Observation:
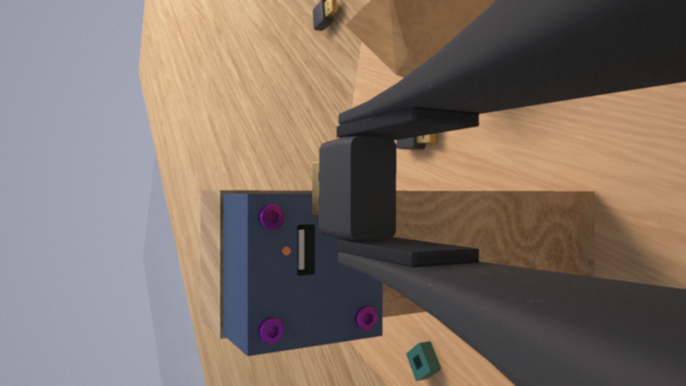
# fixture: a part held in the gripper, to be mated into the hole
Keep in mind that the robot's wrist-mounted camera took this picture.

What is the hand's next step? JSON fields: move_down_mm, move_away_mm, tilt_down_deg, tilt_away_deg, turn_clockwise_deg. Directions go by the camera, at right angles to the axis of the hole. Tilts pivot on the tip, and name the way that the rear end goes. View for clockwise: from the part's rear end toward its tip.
{"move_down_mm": 14.5, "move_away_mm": 2.3, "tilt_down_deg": -1, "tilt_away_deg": 8, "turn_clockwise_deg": 0}
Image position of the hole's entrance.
(306, 249)
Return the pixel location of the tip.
(321, 189)
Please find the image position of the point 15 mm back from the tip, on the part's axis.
(344, 188)
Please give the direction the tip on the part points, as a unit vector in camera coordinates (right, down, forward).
[-0.34, 0.00, 0.94]
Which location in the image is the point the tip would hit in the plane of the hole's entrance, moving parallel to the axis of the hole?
(304, 189)
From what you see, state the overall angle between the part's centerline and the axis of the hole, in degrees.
8
